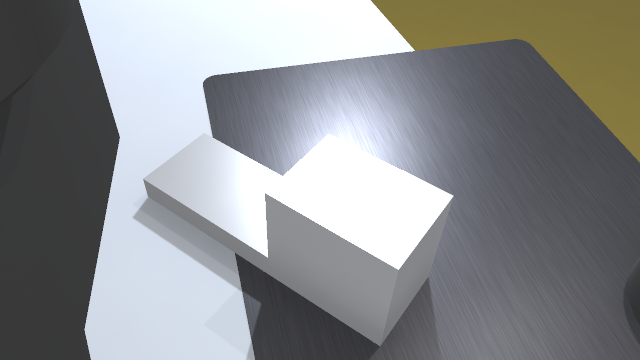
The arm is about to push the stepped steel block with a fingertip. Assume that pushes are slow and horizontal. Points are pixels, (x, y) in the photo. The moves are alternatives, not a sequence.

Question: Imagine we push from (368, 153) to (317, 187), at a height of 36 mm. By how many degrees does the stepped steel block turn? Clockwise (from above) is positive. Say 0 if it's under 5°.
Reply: -18

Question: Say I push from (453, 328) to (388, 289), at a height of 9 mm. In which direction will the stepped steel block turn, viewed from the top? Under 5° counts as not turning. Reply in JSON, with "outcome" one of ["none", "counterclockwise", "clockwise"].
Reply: {"outcome": "none"}

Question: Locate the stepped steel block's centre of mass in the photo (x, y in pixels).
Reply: (321, 227)

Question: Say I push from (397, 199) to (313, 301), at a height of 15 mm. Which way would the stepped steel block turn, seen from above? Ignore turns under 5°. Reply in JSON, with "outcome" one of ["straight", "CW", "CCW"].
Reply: {"outcome": "CW"}

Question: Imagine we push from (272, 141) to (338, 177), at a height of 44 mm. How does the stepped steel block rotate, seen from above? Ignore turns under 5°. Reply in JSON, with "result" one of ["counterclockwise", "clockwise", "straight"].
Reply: {"result": "clockwise"}

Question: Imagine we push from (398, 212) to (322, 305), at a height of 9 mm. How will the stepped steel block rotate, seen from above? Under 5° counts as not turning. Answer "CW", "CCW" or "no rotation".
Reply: CW

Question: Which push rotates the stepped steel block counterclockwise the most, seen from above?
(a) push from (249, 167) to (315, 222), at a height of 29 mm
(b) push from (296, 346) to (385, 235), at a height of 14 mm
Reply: (b)

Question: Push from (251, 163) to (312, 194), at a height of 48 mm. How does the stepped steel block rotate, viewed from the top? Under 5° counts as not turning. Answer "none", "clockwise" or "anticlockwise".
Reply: none

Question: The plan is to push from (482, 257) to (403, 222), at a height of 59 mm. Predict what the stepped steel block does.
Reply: It slides along with almost no turn.
